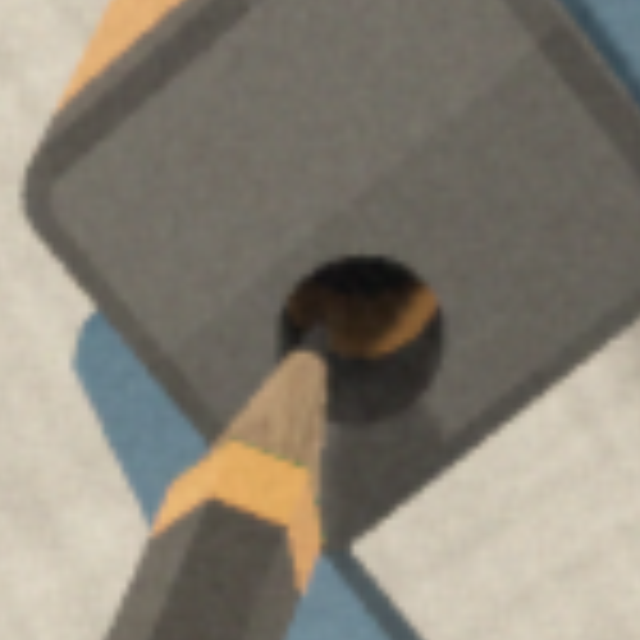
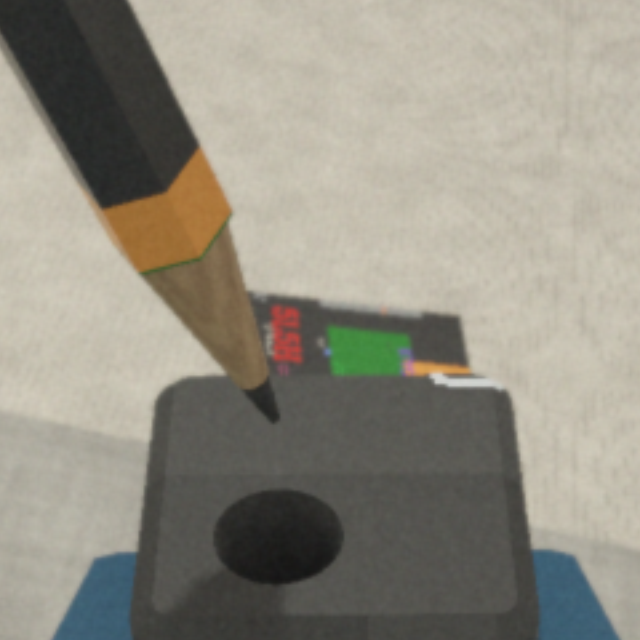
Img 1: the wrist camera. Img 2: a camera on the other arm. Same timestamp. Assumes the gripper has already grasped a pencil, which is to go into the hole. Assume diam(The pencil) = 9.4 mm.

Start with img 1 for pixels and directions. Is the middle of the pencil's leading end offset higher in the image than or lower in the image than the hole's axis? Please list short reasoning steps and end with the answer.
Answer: Leading end at [321, 330], hole at [359, 341]
Gap along the axis ≈ 10.0 mm
Pushed straight in, it lands at [324, 299]
Its miss has a component of 40.6 px toward the top of the picture
Scale that way ≈ 15.72 px/mm
Offset = 40.6 / 15.72 = 2.6 mm
Answer: Higher

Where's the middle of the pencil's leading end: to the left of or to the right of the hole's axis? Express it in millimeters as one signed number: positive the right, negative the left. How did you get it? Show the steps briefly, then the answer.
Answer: Leading end at [321, 330], hole at [359, 341]
Gap along the axis ≈ 10.0 mm
Pushed straight in, it lands at [324, 299]
Its miss has a component of 38.6 px to the left
Scale that way ≈ 15.59 px/mm
Offset = 38.6 / 15.59 = 2.5 mm
Answer: -2.5

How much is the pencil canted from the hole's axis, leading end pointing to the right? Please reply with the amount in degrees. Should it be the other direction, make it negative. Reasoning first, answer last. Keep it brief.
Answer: Leading end at [321, 330]
30 mm back along its center line: [219, 580]
If it were straight, that would be at [311, 441]
The difference has a component of 82.5 px to the left
At about 17.84 px/mm, that's 82.5 / 17.84 = 4.6 mm
Its back end leans asin(4.6 / 30) = 9° that way, so its leading end points to the right
Answer: 9

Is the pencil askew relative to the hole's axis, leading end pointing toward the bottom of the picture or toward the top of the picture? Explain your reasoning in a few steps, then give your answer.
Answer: Leading end at [321, 330]
30 mm back along its center line: [219, 580]
If it were straight, that would be at [311, 441]
The difference has a component of 150.1 px toward the bottom of the picture
At about 17.63 px/mm, that's 150.1 / 17.63 = 8.5 mm
Its back end leans asin(8.5 / 30) = 16° that way, so its leading end points toward the top of the picture
Answer: Up
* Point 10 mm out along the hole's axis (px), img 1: [358, 374]
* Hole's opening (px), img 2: [278, 535]
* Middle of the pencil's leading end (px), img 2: [274, 419]
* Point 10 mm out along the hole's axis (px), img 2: [275, 449]
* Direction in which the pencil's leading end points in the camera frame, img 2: [0.30, 0.64, 0.70]
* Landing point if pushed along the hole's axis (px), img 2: [278, 505]
